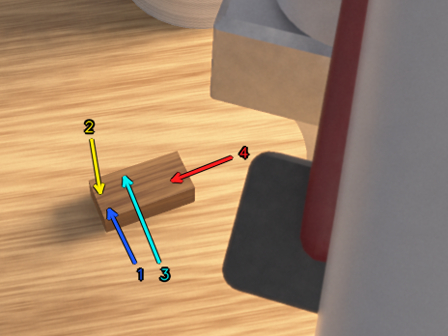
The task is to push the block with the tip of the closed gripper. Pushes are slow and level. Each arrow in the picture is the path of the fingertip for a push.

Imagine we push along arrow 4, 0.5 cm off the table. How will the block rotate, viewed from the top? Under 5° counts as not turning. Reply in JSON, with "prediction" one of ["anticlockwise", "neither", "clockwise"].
{"prediction": "neither"}
